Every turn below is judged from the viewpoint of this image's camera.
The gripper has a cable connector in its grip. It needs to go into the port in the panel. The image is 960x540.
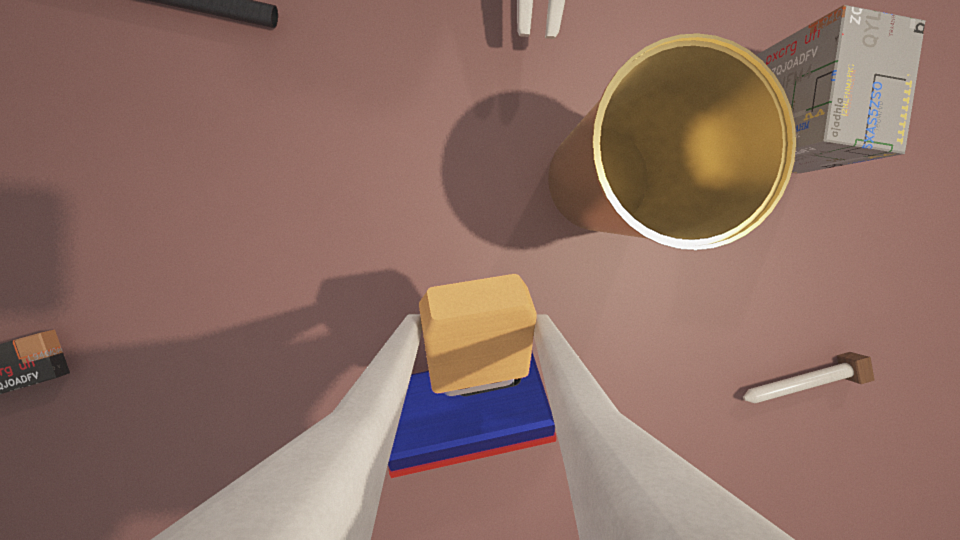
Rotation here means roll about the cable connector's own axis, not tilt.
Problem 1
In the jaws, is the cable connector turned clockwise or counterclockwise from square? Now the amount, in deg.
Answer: counterclockwise, 12 degrees
